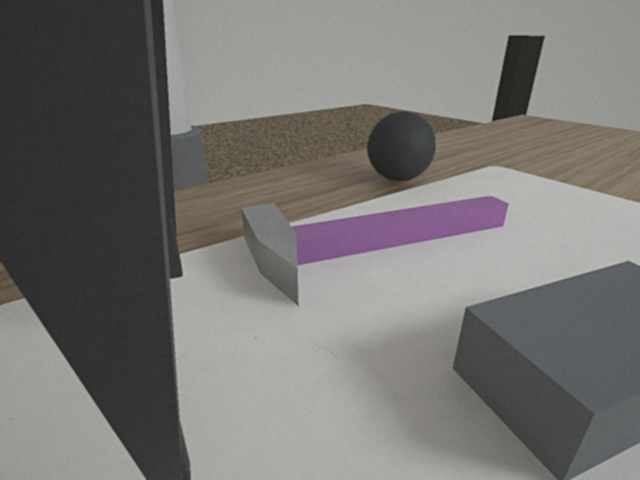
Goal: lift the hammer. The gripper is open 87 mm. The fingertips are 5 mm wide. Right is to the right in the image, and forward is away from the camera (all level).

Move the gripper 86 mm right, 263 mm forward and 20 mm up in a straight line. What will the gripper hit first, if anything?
Nothing
